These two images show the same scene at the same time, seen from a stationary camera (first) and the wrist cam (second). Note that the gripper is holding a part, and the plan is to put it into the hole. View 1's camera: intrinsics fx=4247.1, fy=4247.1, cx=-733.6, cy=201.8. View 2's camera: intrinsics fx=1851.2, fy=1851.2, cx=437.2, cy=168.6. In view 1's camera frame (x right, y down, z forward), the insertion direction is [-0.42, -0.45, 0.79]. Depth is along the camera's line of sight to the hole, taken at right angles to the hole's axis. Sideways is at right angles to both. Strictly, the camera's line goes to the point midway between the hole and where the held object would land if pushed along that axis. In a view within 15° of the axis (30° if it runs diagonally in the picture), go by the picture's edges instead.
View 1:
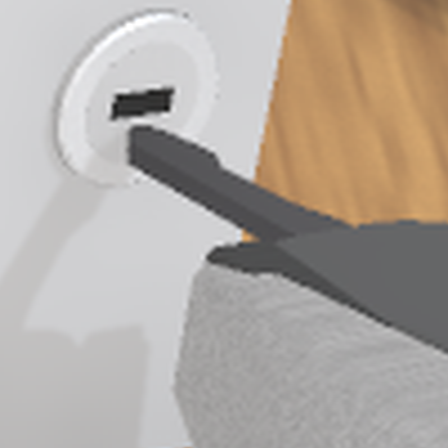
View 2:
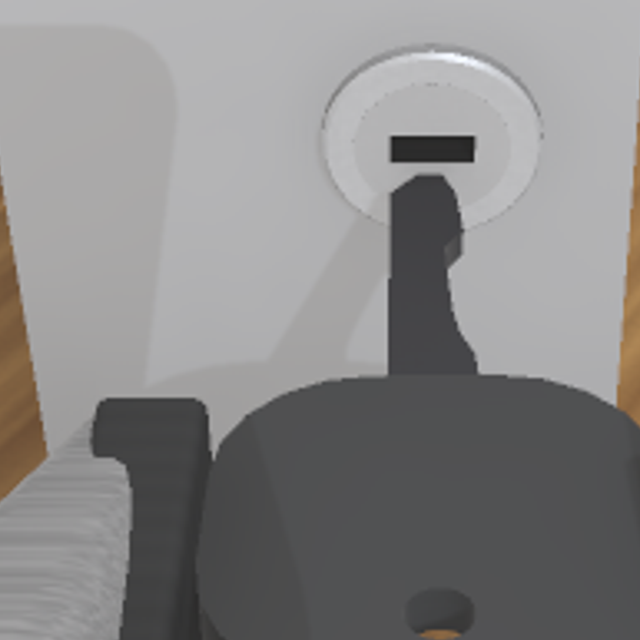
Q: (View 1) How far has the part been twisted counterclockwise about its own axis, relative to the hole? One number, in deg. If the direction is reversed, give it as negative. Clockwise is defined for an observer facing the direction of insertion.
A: 0

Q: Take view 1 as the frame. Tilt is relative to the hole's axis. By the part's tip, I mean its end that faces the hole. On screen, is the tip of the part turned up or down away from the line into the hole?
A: down

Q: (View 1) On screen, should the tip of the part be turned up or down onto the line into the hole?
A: up

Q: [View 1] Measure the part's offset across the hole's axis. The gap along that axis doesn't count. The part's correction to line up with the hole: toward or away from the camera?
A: Toward

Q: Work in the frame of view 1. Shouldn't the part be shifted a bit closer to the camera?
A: Yes

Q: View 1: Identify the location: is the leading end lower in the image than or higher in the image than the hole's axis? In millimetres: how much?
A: 2.7 mm lower

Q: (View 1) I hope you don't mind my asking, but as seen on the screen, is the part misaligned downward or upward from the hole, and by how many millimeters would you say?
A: Downward, 2.7 mm

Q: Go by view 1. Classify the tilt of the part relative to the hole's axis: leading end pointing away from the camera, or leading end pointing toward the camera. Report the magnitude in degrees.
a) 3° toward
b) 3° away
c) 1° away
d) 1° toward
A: b

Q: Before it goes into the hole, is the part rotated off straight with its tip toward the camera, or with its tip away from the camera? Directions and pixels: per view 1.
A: It's rotated with its tip away from the camera.
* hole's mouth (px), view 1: (142, 103)
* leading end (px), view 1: (136, 136)
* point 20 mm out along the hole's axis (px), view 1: (277, 203)
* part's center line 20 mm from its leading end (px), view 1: (277, 216)
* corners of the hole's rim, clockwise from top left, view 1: (114, 94), (174, 86), (169, 111), (109, 120)
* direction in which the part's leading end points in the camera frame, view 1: [-0.44, -0.35, 0.83]
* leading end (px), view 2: (430, 185)
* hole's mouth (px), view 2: (432, 149)
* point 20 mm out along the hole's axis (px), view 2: (431, 317)
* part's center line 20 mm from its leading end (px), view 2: (433, 331)
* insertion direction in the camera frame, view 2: [0.00, -0.58, 0.81]
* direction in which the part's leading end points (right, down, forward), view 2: [-0.01, -0.49, 0.87]
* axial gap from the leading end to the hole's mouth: 0.3 mm
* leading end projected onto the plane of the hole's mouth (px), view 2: (430, 183)
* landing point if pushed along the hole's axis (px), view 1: (134, 135)

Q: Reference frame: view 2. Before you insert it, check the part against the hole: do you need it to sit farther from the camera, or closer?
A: Closer

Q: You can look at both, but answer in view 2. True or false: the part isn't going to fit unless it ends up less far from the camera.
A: True
